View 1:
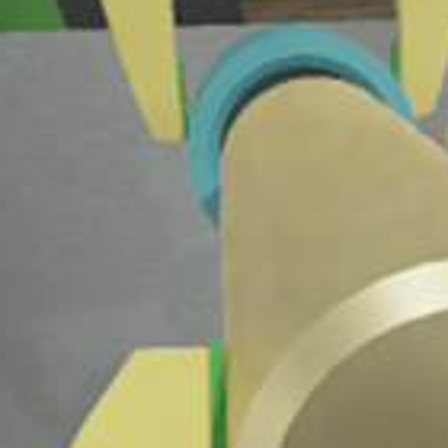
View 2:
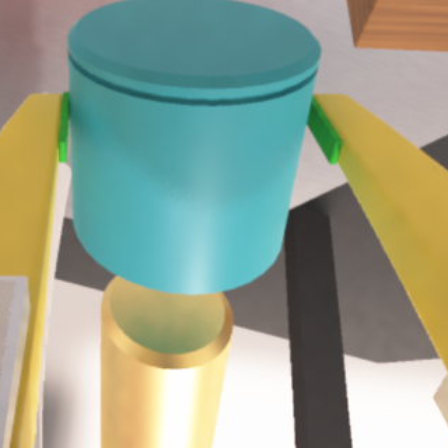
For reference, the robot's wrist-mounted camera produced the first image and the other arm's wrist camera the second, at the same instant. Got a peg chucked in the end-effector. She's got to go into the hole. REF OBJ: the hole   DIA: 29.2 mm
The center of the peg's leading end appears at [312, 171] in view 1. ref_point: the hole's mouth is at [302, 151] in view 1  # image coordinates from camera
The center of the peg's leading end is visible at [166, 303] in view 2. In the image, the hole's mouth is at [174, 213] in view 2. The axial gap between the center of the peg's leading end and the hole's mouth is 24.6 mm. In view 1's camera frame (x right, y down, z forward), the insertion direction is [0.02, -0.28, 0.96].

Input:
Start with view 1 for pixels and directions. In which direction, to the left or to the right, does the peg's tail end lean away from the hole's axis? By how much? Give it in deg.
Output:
0 degrees
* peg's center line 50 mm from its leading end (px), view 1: [346, 238]
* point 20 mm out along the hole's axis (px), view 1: [311, 169]
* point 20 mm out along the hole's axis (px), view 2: [168, 286]
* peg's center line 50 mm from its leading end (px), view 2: [154, 439]
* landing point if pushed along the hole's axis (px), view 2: [173, 215]
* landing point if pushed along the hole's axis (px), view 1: [301, 149]
